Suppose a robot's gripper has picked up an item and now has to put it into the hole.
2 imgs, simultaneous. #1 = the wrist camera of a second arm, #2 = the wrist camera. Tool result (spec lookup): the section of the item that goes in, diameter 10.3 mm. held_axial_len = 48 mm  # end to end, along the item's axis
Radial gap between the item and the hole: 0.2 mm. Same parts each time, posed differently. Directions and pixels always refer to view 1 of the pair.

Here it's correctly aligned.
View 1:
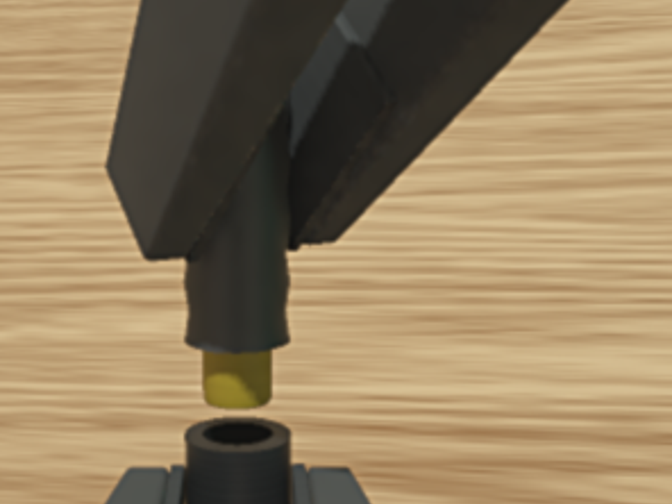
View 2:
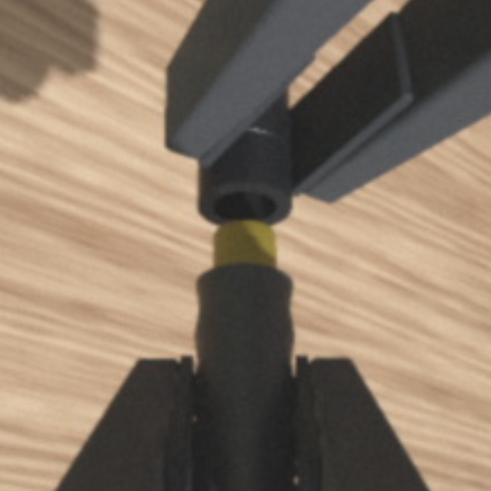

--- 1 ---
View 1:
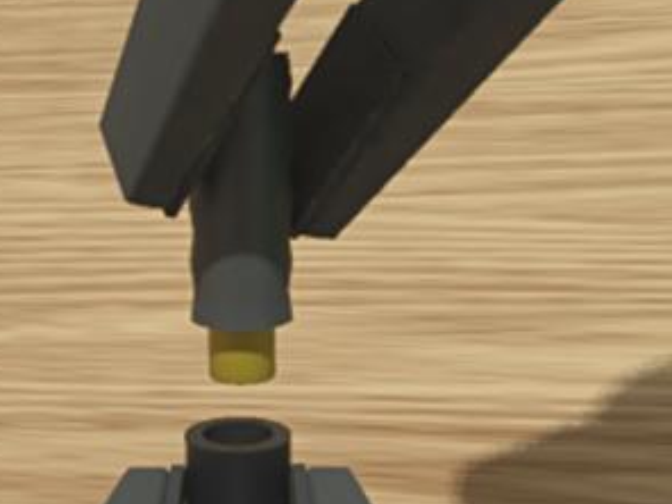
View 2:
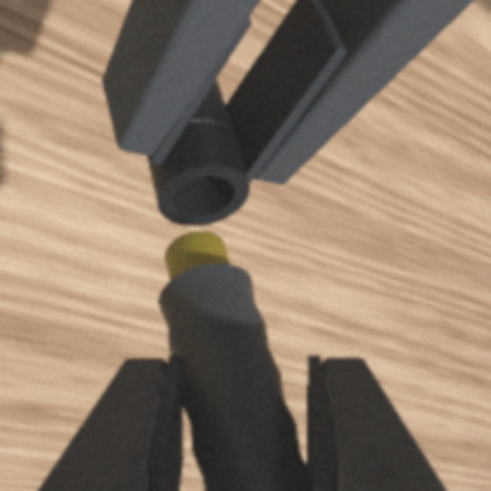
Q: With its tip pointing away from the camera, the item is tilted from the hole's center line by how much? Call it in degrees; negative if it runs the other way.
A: +2
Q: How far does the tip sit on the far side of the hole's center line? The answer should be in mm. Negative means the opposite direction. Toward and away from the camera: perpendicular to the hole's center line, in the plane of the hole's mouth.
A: +5.2
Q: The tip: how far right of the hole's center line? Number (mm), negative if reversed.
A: +0.7
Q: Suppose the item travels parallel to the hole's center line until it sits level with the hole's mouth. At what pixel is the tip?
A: [242, 421]
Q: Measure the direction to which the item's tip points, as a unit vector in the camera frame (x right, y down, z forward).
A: [0.01, 0.98, 0.19]

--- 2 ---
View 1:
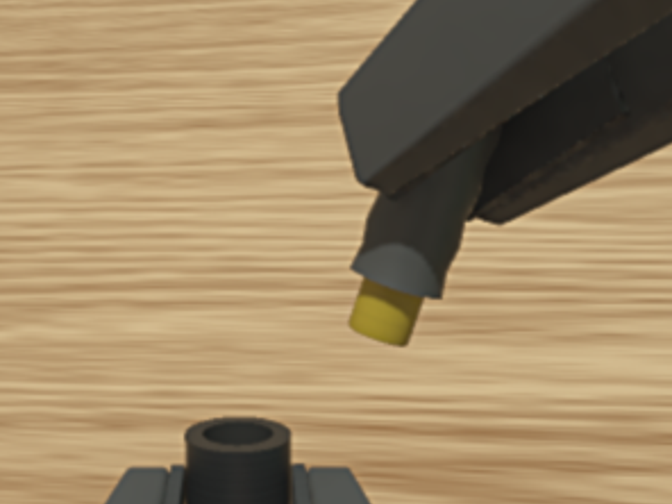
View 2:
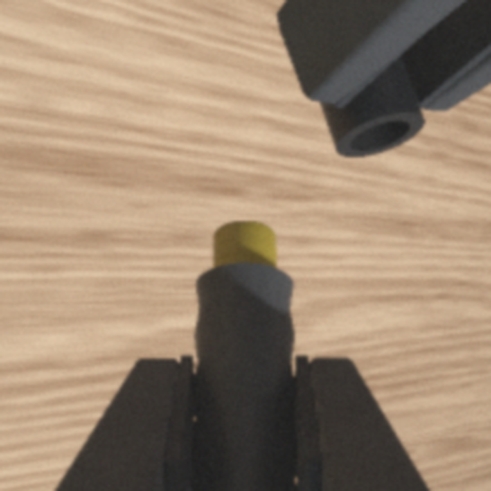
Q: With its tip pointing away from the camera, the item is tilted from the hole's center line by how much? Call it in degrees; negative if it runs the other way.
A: -2
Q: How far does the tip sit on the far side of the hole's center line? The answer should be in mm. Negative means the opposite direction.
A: +16.3
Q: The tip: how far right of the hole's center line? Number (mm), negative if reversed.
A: +21.3
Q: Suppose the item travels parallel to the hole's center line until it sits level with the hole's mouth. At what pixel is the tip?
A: [376, 402]
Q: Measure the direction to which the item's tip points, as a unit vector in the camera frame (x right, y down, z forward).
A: [-0.30, 0.94, 0.15]

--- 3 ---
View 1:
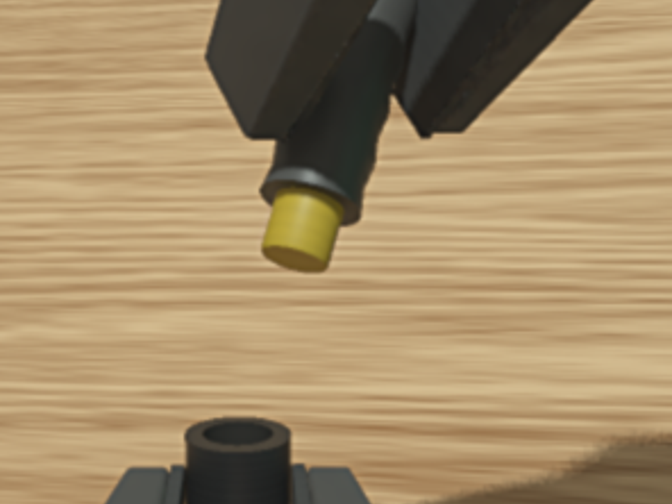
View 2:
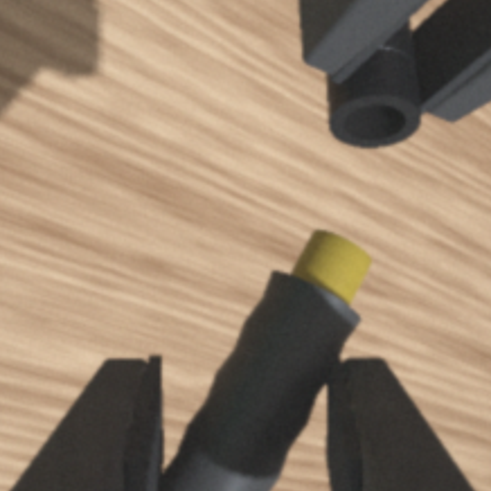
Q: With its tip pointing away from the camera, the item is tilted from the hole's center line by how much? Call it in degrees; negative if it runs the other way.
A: -29
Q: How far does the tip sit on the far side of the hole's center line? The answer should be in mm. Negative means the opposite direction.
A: +0.4
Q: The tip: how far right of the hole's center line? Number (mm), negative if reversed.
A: +8.2
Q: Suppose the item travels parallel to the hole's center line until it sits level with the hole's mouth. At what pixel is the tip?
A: [293, 432]
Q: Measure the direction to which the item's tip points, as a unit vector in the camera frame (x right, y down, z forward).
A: [-0.28, 0.91, -0.31]

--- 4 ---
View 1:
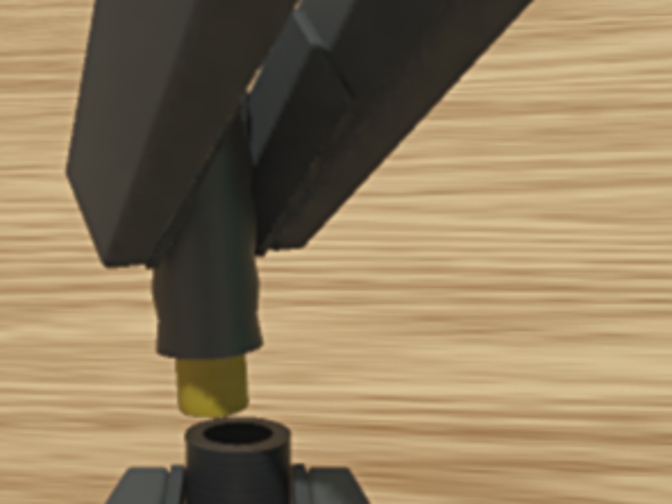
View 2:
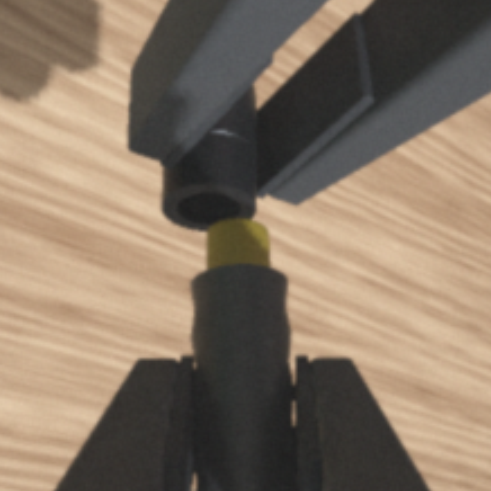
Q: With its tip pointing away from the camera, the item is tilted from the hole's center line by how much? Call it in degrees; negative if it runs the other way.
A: -1
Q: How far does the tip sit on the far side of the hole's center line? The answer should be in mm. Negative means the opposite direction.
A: -3.4
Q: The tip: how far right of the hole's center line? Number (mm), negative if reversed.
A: -3.5
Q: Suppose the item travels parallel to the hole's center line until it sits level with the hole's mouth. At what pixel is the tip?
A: [214, 441]
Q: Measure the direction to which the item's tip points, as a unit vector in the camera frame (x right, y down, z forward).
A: [0.06, 0.99, 0.14]

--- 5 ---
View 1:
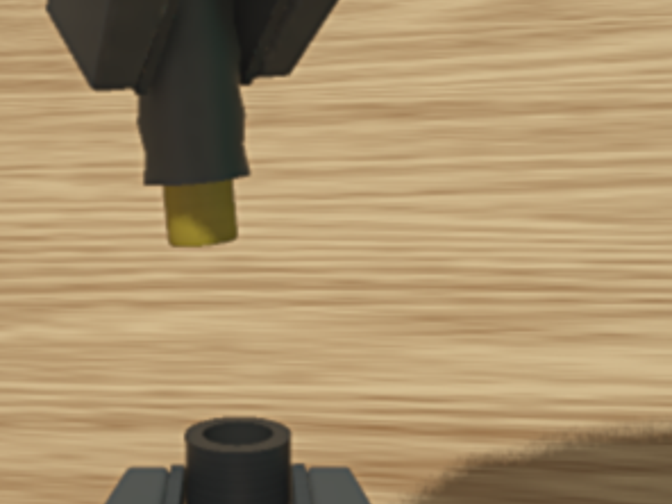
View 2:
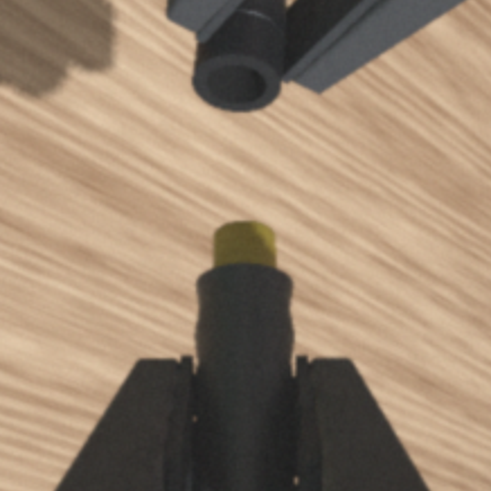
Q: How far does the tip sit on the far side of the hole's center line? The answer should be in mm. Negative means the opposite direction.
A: +1.1
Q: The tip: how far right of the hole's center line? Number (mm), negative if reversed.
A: -4.8
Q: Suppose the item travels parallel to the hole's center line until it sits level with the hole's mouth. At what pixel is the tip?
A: [205, 431]
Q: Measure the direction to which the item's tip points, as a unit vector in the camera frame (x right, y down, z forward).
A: [0.09, 0.98, 0.16]
